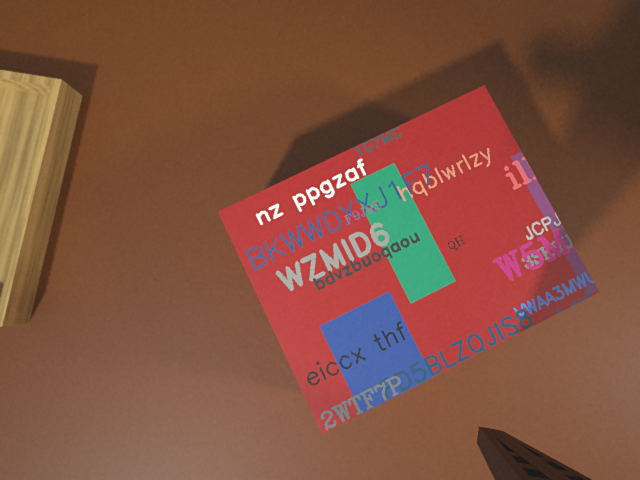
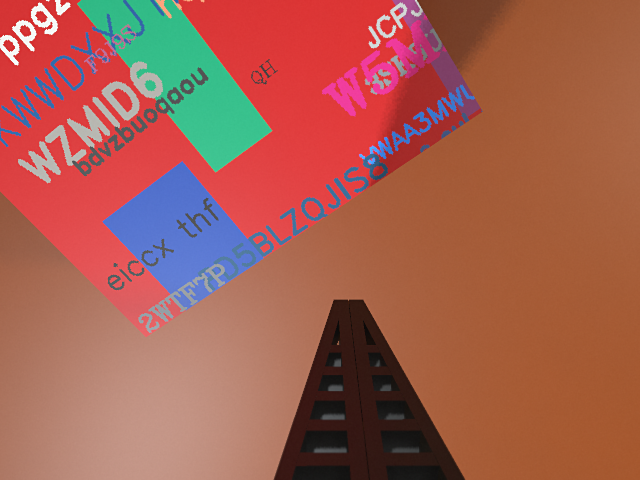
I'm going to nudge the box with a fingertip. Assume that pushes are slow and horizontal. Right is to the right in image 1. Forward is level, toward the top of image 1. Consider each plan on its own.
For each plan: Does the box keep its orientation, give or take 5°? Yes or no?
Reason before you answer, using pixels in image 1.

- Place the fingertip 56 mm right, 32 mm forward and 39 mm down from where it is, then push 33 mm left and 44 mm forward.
Center of mass: [394, 256]
Path: [564, 339] to [495, 252]
Looking along the push, its line passes 46 mm right of the center of mass.
Pushing on the right turns it counterclockwise.
Answer: No

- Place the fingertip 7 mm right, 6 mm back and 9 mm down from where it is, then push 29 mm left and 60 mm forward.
Center of mass: [394, 256]
Path: [498, 444] to [424, 298]
The line of the push goes through the center of mass.
That leaves almost no lever to turn it.
Answer: Yes

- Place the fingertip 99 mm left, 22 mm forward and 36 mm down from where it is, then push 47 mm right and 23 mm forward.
Center of mass: [394, 256]
Path: [254, 361] to [351, 313]
Looking along the push, its line passes 16 mm right of the center of mass.
Pushing on the right turns it counterclockwise.
Answer: No
